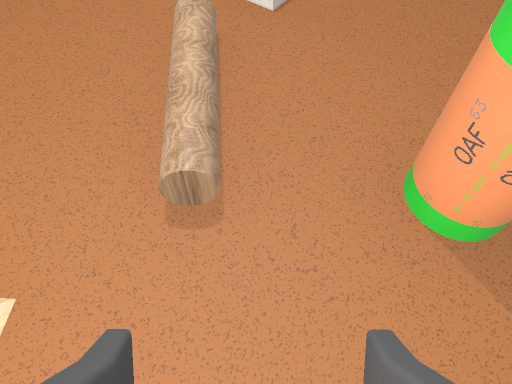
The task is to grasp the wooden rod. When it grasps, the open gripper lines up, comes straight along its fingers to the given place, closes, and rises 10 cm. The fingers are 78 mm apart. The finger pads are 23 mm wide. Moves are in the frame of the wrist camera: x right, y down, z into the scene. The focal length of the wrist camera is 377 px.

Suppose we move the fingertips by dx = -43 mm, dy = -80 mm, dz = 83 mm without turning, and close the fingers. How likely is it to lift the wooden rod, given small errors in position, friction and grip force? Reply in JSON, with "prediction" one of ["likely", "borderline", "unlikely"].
{"prediction": "likely"}

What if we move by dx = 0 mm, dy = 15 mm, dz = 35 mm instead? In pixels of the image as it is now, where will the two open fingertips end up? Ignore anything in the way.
[159, 359] and [341, 359]

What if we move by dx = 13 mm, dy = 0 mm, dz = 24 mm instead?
[184, 333] and [379, 333]

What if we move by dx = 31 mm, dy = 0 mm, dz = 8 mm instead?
[228, 349] and [445, 350]
